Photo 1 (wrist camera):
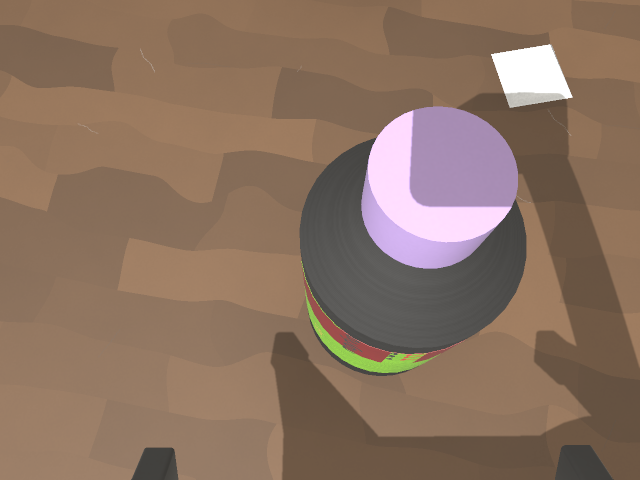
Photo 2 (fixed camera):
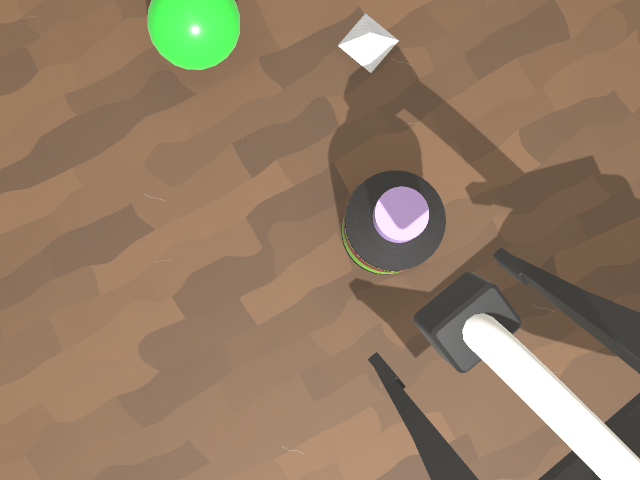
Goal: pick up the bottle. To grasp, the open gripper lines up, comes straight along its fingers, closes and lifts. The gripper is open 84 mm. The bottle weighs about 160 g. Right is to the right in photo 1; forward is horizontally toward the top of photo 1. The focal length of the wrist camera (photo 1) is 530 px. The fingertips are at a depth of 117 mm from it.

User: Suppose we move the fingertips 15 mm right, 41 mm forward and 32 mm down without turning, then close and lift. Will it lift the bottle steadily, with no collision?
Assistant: Yes.

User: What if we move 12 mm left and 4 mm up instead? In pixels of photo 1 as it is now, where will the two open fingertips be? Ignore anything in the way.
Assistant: [117, 466] and [511, 463]

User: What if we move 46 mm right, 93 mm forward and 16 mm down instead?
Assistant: [365, 133] and [639, 132]
